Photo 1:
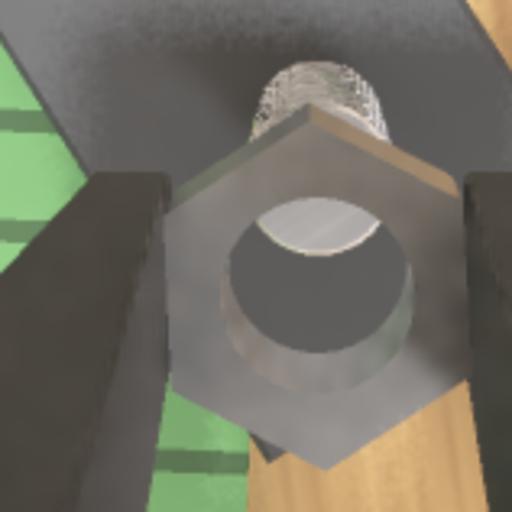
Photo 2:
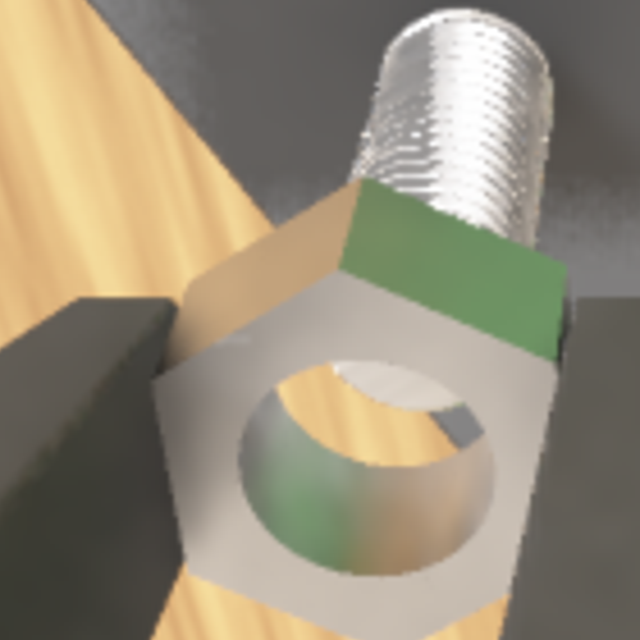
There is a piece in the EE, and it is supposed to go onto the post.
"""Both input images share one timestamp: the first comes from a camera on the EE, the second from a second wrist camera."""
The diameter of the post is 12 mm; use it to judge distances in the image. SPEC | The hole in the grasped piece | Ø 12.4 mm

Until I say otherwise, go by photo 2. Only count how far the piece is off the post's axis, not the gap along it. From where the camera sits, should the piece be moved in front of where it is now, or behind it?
behind
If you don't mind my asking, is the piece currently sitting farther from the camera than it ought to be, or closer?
closer
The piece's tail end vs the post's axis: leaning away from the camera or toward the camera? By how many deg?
0 degrees
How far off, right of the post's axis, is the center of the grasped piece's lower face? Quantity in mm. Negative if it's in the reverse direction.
-0.9
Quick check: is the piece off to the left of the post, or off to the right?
It's off to the left.
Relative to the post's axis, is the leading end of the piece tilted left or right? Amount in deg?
0 degrees
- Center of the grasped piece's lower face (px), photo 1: (317, 262)
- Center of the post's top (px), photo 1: (318, 179)
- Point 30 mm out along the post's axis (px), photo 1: (318, 261)
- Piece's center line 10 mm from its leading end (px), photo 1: (317, 295)
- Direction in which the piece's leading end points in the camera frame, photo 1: [0.00, 0.04, 1.00]
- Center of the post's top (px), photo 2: (416, 327)
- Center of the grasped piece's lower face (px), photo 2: (390, 365)
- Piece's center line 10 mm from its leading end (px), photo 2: (367, 469)
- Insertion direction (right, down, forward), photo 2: [0.00, -0.52, 0.85]
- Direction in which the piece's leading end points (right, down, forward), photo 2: [0.00, -0.52, 0.85]
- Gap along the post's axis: 11.0 mm
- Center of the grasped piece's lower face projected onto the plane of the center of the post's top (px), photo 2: (413, 264)
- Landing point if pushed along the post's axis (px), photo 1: (317, 232)
